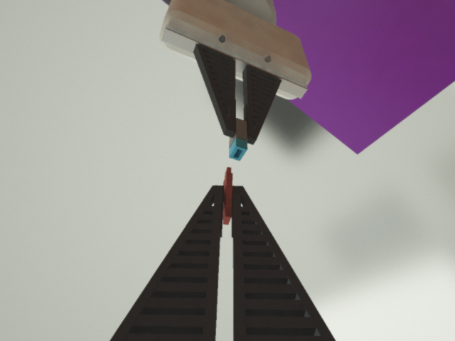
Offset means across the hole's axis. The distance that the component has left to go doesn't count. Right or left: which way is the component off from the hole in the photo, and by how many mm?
Left, 4.9 mm

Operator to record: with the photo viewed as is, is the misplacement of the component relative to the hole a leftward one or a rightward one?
Leftward

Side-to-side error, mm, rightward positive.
-4.9 mm

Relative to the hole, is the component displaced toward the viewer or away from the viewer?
Away from the viewer

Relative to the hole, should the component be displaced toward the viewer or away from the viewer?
Toward the viewer

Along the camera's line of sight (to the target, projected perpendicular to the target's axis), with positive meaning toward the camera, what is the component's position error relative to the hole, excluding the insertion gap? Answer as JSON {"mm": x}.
{"mm": -2.7}
